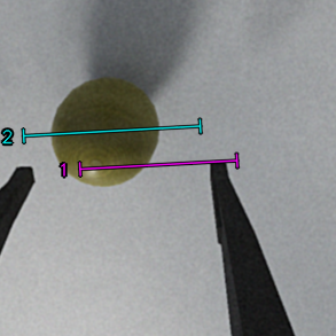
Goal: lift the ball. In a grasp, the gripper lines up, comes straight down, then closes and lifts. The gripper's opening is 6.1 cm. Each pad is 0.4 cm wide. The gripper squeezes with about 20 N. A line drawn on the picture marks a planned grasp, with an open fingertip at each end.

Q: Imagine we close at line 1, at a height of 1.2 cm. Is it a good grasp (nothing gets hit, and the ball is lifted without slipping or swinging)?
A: No
